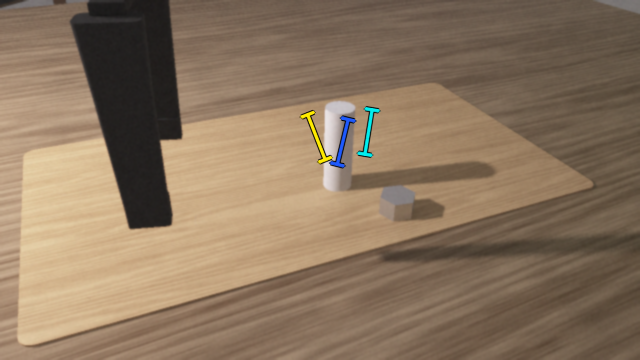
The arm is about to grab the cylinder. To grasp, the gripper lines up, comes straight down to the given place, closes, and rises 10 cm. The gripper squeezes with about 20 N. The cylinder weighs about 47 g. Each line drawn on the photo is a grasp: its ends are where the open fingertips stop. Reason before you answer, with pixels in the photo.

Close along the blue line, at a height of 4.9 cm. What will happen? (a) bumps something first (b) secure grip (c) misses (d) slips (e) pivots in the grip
Open fingertips: (337, 164) and (348, 119)
Way in: clear.
The fingers overlap it by 3.6 cm from their tips.
Width at the pads: 2.7 cm
Once gripped, the pads press on it head-on.
Weight: about 47 g
Center of mass: (338, 147), 0.5 cm horizontally from the middle of where it's gripped
The pads can hold that.
Answer: b
